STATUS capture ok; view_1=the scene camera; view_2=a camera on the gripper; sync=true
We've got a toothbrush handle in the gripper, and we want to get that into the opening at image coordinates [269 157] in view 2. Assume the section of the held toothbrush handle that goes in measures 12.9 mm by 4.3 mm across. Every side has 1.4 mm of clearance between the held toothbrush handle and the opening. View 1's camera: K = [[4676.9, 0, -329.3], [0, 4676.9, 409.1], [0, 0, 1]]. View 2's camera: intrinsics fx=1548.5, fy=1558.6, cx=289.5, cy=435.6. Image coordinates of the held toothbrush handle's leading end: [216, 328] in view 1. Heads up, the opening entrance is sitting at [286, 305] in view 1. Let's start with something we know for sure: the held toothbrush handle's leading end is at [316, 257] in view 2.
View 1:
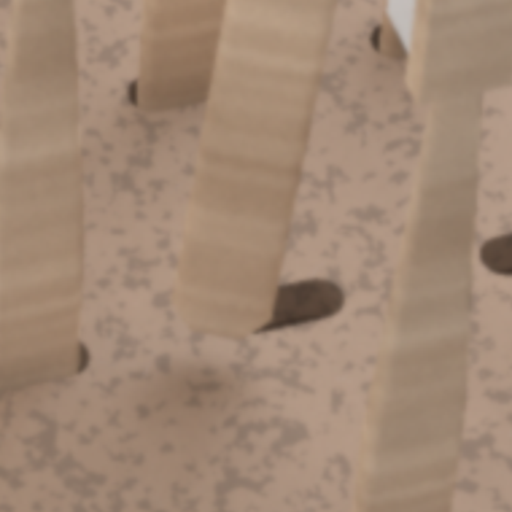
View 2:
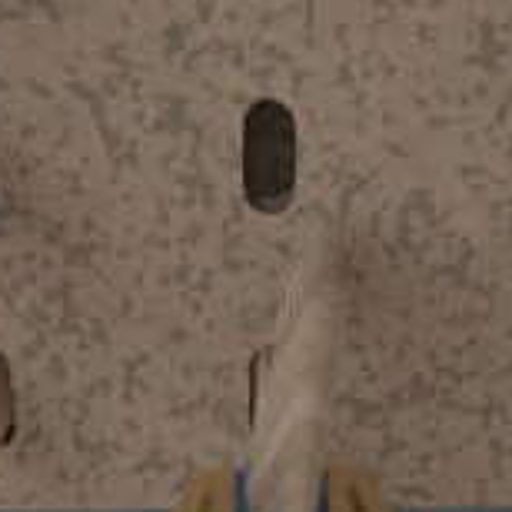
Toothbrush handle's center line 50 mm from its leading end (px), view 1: [274, 36]
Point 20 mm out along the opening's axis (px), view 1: [296, 201]
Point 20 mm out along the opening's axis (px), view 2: [266, 201]
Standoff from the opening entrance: 6 mm
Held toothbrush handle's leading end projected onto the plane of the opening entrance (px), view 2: [315, 242]
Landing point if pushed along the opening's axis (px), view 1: [214, 360]
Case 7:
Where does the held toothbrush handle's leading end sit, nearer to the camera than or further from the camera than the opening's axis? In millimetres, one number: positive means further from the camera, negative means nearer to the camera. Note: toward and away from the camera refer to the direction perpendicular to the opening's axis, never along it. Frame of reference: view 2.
12
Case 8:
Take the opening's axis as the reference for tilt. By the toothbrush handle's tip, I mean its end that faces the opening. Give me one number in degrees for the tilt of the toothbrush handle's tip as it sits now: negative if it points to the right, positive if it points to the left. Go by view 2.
-2°
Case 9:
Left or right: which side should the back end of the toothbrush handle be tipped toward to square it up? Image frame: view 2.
Right
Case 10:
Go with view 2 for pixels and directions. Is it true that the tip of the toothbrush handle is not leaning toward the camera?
Yes
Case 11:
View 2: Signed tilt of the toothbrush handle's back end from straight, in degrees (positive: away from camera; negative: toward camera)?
-6°
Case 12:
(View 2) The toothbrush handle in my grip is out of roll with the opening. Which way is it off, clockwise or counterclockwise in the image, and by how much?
Clockwise, by 28°.
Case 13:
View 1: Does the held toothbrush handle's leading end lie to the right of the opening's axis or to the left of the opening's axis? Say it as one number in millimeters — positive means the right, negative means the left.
-9
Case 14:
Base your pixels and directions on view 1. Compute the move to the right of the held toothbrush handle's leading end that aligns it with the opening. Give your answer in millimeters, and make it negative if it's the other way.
9
